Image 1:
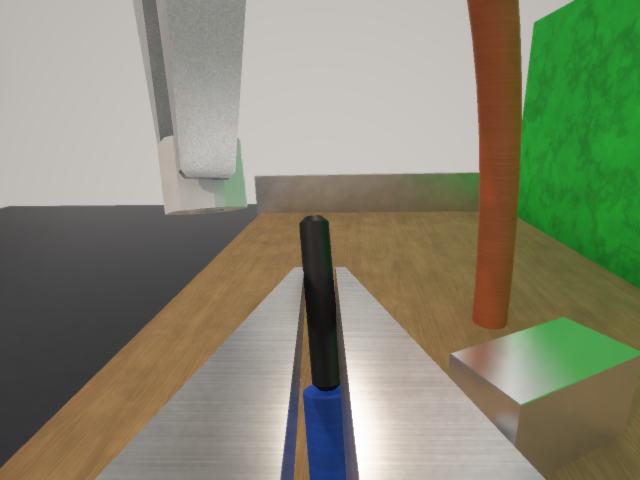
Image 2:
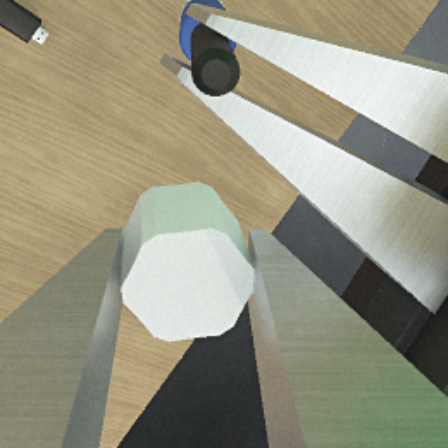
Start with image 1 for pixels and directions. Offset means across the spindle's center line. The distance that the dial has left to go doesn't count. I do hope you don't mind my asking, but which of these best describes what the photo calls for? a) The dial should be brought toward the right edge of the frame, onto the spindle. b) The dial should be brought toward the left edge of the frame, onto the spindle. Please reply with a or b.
a
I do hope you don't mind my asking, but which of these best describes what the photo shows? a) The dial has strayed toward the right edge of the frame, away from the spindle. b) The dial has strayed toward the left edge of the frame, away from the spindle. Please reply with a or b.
b
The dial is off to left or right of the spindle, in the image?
Left
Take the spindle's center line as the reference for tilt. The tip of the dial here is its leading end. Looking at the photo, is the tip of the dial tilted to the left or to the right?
To the right.
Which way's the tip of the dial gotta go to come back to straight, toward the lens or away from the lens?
Toward
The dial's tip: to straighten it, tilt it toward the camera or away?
Toward, by 6.3°.
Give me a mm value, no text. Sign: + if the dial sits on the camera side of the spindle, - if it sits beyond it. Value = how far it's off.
4
